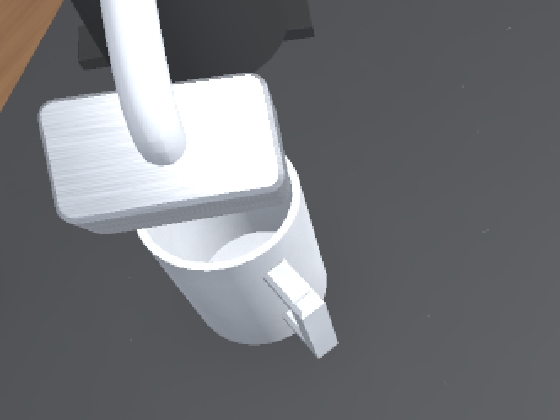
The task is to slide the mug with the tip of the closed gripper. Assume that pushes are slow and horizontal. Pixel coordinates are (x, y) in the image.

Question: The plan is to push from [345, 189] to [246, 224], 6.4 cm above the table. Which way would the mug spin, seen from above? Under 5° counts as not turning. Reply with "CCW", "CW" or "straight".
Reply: straight
